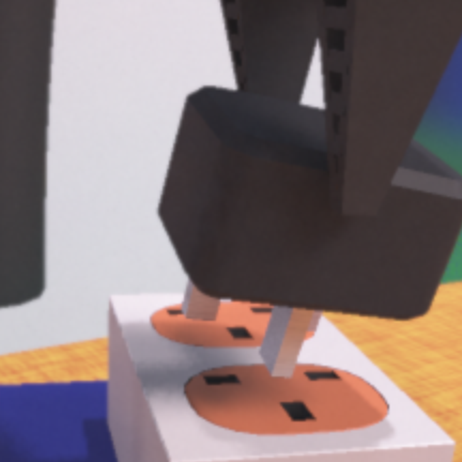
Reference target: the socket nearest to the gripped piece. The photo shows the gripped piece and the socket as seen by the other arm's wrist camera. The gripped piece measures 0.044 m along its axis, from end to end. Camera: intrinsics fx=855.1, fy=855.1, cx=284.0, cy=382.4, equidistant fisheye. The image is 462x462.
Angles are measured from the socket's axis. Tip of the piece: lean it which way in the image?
Right
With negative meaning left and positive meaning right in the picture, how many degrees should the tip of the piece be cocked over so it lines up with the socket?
12°
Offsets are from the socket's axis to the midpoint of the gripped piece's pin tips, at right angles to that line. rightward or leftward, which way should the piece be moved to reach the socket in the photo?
rightward
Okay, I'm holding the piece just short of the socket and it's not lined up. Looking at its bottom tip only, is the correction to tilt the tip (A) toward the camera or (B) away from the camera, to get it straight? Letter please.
A
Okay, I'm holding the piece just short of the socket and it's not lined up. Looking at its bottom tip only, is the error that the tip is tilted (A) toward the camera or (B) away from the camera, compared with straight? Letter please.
B
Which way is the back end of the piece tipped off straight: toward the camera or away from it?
The back end is tipped toward the camera.
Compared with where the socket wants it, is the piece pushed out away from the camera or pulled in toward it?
Pulled in
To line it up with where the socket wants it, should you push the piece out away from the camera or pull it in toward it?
Push out
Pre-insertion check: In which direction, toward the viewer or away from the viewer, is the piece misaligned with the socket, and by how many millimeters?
Toward the viewer, 2.1 mm
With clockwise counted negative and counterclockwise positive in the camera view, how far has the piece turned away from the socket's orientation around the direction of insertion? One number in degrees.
+3°
